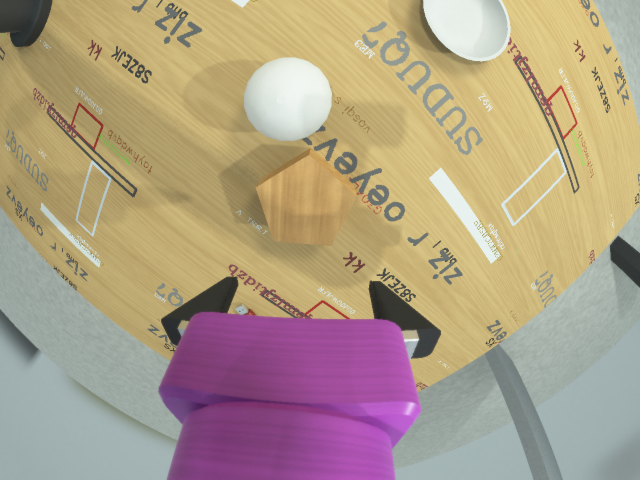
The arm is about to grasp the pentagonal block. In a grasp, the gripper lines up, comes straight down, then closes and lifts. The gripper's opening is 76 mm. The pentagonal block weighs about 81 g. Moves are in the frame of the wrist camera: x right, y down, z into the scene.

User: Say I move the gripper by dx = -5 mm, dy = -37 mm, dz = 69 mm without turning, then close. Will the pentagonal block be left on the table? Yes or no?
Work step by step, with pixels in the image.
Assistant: Open fingertips: (256, 223) and (348, 225)
Their height above the table: 35 mm
Way in: clear.
Between the pads: nothing. They close 4 mm short of it.
Answer: Yes
